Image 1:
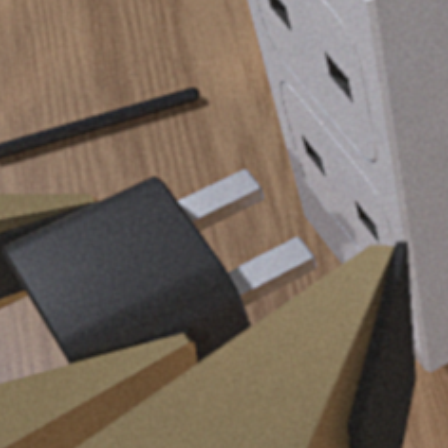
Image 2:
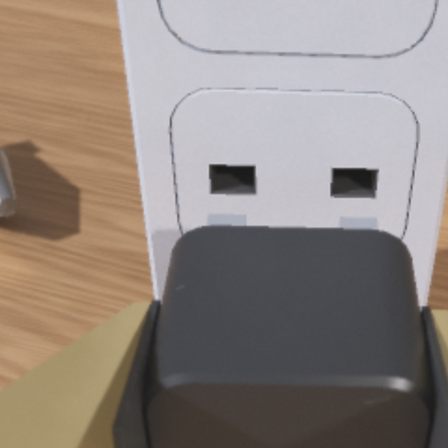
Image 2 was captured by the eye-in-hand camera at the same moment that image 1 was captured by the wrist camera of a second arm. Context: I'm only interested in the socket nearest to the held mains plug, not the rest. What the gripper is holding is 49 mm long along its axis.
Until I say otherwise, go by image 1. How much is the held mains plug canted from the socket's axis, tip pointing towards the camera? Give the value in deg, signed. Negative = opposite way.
0
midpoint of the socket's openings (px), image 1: (339, 188)
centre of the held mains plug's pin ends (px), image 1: (282, 217)
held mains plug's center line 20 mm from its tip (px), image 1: (192, 262)
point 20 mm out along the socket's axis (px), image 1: (253, 231)
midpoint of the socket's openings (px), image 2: (293, 181)
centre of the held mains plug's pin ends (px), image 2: (292, 224)
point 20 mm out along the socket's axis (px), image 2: (292, 246)
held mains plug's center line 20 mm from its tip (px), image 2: (291, 298)
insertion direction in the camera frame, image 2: [0.00, -0.70, 0.72]
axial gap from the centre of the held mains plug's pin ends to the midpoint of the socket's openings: 13.6 mm
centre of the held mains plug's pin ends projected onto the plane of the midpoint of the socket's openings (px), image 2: (293, 181)
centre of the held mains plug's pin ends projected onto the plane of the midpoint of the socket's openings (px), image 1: (339, 188)
